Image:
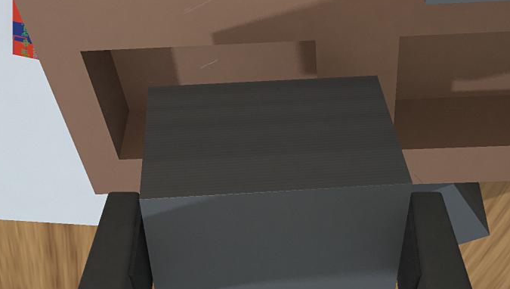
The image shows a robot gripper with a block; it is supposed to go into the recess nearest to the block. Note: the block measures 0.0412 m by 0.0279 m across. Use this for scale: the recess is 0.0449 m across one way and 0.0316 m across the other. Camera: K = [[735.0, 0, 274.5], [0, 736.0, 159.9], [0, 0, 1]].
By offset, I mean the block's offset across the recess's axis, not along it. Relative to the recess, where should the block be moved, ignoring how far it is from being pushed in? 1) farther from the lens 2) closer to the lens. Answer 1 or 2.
1

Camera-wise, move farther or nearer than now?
Farther

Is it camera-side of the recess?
Yes.

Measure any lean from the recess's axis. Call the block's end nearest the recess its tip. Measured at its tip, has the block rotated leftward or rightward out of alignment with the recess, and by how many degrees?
Leftward, 5°

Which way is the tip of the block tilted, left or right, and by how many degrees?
Left, 5 degrees

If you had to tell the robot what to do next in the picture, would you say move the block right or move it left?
I'd say move it left.

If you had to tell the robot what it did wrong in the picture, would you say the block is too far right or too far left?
I'd say it's too far right.

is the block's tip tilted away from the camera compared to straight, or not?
yes

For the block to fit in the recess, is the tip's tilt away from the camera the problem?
Yes

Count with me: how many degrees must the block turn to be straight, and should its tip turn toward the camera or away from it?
9 degrees, toward the camera.

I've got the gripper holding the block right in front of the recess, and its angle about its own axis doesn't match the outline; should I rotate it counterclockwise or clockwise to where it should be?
Rotate it 4° counterclockwise.

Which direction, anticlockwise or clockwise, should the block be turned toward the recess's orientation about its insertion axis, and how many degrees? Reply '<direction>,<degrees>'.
anticlockwise,4
